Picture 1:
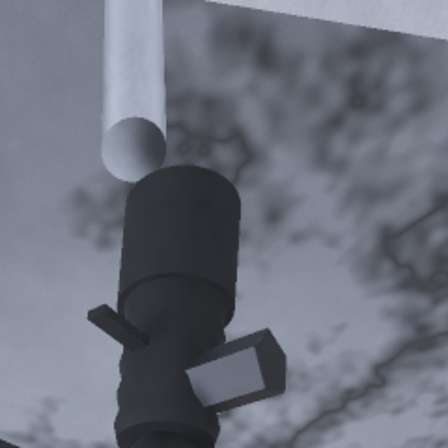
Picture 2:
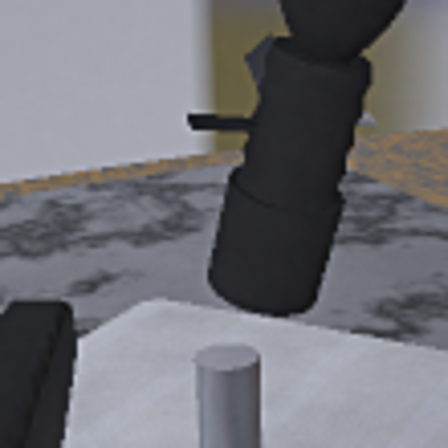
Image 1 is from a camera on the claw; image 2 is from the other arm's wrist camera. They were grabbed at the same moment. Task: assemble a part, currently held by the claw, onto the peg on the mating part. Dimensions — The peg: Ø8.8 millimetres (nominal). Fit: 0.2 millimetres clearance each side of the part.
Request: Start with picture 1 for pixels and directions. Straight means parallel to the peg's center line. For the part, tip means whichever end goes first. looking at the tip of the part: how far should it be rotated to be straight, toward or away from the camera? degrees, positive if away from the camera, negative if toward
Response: +16°

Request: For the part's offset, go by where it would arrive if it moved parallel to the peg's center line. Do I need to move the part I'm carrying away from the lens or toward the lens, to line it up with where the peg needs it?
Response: I need to move it toward the lens.

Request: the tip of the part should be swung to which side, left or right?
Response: left

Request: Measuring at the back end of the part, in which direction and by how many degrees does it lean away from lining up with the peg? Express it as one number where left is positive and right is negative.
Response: +5°

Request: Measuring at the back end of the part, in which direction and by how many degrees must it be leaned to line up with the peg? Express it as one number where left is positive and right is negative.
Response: -5°

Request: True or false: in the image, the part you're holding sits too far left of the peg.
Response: False

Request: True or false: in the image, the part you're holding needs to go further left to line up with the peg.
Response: True

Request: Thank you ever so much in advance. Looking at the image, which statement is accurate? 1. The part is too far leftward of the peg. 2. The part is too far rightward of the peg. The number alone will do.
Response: 2
